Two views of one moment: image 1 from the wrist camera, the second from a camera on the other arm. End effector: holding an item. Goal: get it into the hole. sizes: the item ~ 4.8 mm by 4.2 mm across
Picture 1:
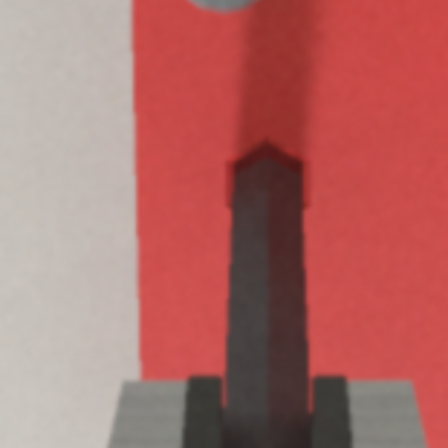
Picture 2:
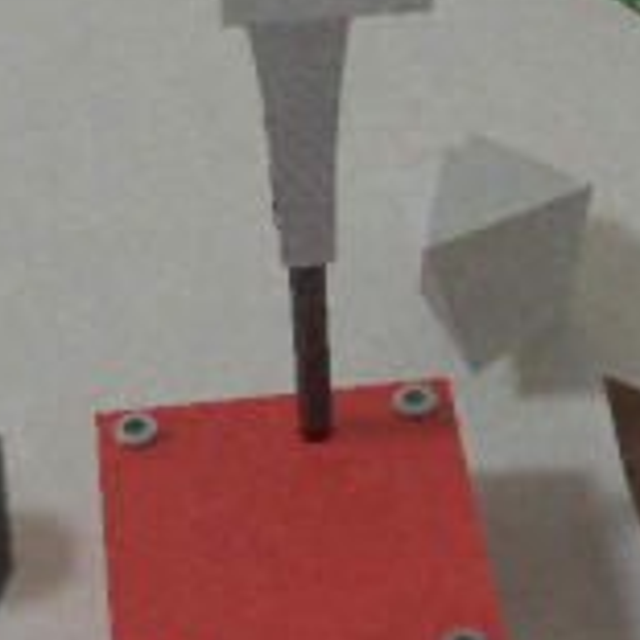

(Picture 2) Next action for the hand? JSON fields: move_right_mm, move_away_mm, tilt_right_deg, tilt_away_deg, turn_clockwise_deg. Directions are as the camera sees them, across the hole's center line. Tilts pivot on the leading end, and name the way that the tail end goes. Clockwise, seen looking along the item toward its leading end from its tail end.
{"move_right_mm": 0.1, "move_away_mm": 0.0, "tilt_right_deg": 0, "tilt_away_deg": 0, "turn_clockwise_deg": 0}
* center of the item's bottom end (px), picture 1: (267, 192)
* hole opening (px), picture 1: (268, 183)
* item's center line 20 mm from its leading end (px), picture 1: (267, 320)
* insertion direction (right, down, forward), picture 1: [0.00, -0.40, 0.92]
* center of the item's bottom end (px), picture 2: (315, 422)
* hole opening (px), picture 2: (316, 430)
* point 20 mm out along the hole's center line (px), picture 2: (310, 325)
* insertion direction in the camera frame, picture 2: [-0.03, 0.72, 0.70]
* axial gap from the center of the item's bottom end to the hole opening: 1.5 mm
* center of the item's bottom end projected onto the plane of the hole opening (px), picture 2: (316, 430)
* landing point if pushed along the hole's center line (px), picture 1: (267, 184)
